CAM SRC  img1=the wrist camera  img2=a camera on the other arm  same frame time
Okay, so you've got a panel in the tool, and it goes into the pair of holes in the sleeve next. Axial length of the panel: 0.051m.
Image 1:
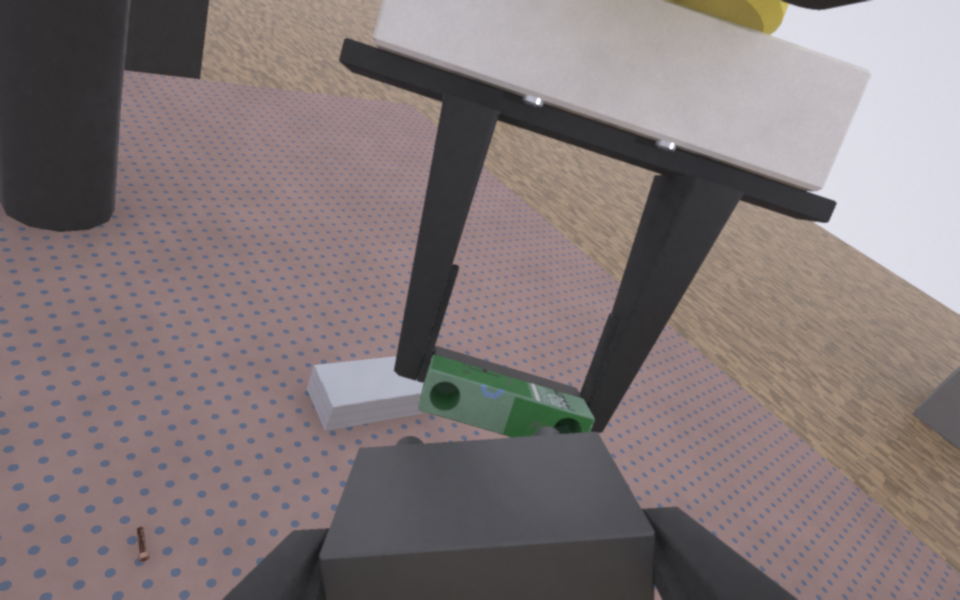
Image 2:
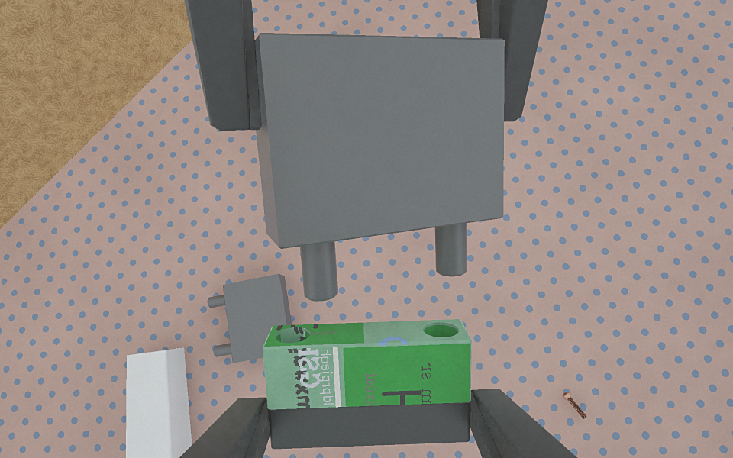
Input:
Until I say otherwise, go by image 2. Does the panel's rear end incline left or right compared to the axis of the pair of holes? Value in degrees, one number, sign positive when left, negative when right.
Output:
1.3
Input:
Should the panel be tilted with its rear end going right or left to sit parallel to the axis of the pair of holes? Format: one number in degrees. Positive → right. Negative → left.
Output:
1.3
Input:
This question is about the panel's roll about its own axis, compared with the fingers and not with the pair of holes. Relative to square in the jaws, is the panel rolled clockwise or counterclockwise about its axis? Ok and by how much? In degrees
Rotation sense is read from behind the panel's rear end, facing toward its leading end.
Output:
0.0°
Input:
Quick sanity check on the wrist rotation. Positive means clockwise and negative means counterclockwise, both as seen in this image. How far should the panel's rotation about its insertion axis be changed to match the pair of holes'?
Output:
20.6°
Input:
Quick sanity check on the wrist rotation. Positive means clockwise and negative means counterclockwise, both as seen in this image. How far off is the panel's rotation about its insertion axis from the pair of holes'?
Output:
-20.6°
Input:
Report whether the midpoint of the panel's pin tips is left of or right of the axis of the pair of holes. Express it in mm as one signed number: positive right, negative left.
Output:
5.4
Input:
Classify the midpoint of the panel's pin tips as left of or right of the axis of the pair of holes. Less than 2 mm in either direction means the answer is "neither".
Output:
right
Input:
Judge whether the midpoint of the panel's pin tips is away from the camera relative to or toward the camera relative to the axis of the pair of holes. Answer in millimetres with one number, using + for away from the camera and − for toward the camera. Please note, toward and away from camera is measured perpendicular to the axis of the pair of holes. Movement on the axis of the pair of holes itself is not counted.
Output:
6.3
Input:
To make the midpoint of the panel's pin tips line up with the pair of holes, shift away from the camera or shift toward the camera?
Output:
toward
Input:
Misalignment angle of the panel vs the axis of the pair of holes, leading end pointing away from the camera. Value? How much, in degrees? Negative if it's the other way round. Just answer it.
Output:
-0.7
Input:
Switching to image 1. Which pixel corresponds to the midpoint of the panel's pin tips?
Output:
(478, 444)
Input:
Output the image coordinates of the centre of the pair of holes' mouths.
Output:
(506, 414)
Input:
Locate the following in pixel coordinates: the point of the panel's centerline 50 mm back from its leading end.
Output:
(490, 583)
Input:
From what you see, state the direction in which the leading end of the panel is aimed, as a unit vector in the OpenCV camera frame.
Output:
[-0.04, -0.19, 0.98]
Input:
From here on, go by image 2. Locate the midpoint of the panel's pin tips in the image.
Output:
(389, 283)
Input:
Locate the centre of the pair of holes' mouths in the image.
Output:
(366, 332)
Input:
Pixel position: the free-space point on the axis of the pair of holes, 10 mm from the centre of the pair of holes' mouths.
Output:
(365, 288)
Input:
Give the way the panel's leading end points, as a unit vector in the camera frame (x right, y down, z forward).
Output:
[0.05, 0.98, 0.20]
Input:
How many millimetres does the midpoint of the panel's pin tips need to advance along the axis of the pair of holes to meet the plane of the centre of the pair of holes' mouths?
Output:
8.7 mm
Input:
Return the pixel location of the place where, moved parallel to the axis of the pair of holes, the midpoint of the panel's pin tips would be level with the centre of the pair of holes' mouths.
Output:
(390, 319)
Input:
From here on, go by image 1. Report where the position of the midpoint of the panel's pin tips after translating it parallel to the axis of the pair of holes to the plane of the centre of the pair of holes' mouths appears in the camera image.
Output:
(477, 430)
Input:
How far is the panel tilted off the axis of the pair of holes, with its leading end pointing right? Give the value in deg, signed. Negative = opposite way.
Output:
-0.9
